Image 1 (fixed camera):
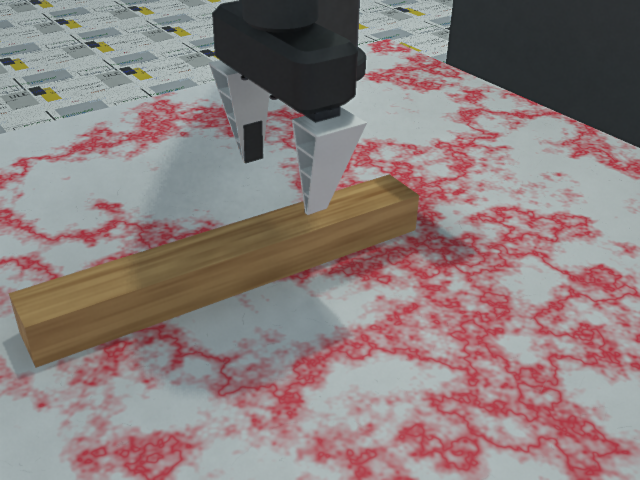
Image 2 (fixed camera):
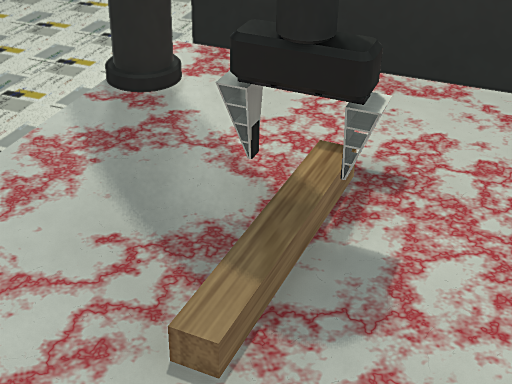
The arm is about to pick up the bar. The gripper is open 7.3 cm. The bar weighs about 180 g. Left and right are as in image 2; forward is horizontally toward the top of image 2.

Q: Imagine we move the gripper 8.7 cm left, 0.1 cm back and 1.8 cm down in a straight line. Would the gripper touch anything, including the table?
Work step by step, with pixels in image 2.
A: Path of the gripper's tip: (298, 165) to (188, 183)
Height above the table: 6.1 cm to 4.2 cm
Nothing is in the way.
Answer: No.
